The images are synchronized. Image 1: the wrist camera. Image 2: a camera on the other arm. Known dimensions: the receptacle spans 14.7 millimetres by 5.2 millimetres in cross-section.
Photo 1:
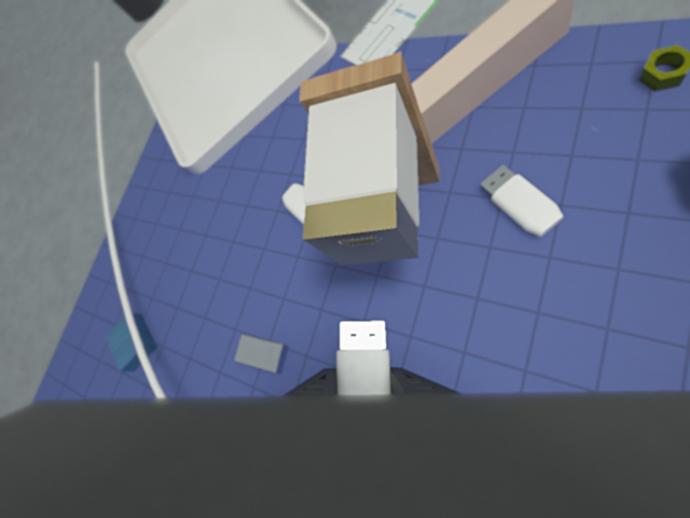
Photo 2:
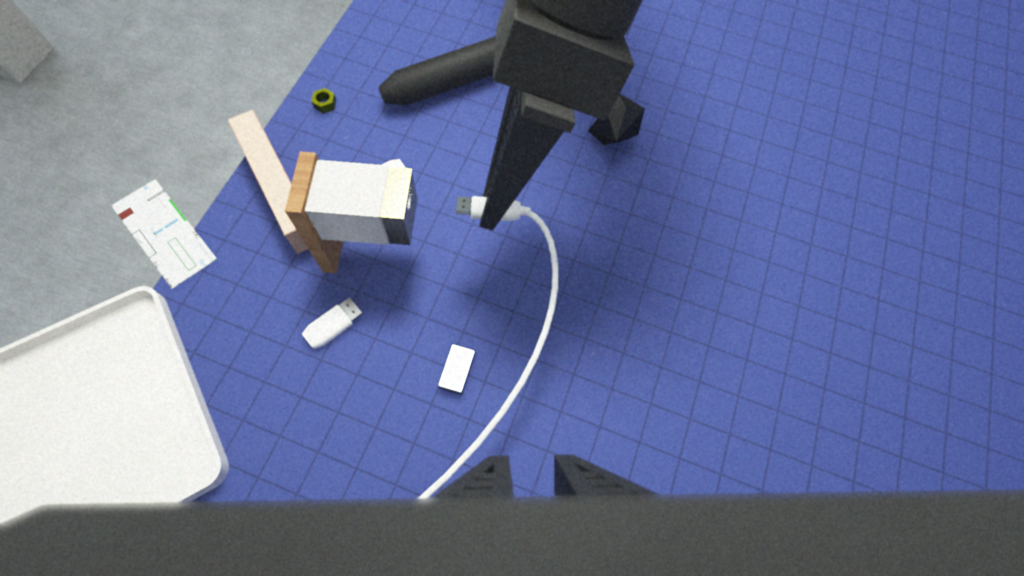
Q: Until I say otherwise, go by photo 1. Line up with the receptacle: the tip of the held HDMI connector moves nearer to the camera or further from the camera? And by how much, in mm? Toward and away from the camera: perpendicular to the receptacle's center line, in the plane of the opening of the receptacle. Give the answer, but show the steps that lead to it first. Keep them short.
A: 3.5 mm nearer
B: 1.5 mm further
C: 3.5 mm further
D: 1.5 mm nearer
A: Photo 1: tip at (362, 322), receptacle at (359, 241)
Photo 2: tip at (456, 206), receptacle at (409, 199)
Let g be the gap along the axis, d the offset away from photo 1's camera, and s the offset to the right in photo 1
s ≈ 1.2 mm
In photo 1 it looks 27.0 mm out along the axis: 0.94 g + 0.34 d = 27.0
In photo 2 it looks 2.0 mm across the axis (down is positive): 0.79 d - 0.62 s = 2.0
Solving: g = 27.5 mm, d = 3.5 mm
Answer: A
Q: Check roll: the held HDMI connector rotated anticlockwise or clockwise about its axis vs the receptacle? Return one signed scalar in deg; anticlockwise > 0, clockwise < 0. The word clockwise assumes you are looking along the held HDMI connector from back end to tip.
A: -24
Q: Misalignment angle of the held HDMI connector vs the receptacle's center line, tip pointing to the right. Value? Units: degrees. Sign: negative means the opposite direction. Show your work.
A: Tip at (362, 322)
20 mm back along its center line: (363, 385)
If it were straight, that would be at (361, 385)
The difference has a component of 2.6 px to the right
At about 3.14 px/mm, that's 2.6 / 3.14 = 0.8 mm
Its back end leans asin(0.8 / 20) = 2° that way, so its tip points to the left
Answer: -2
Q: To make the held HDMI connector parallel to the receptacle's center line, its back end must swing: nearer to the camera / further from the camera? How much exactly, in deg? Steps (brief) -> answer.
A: If it were straight, the held HDMI connector would be seen about 82° from end-on
It's seen about 83° from end-on
Its back end leans 83 - 82 = 1° further from the camera, so its tip points nearer to the camera
Answer: nearer, 1°
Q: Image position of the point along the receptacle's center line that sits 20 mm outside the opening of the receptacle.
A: (358, 298)
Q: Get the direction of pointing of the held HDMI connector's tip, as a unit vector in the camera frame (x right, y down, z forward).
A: [-0.01, -0.96, 0.29]
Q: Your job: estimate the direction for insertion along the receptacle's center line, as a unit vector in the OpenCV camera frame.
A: [0.03, -0.95, 0.30]
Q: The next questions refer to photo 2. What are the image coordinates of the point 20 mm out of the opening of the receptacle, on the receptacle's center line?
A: (443, 201)
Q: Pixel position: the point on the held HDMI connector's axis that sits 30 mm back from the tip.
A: (506, 209)
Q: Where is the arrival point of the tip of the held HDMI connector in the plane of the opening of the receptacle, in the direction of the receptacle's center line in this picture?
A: (410, 202)
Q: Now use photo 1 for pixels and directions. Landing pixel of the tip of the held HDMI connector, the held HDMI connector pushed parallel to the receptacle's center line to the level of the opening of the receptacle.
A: (363, 245)
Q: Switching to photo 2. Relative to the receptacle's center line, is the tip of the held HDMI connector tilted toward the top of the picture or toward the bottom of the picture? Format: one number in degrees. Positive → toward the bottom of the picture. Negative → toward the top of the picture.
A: 1
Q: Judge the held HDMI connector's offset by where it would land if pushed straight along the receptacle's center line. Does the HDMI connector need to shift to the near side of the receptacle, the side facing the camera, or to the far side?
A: near
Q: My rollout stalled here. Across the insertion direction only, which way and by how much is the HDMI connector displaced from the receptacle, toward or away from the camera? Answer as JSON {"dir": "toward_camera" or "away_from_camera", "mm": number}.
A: {"dir": "away_from_camera", "mm": 3.1}
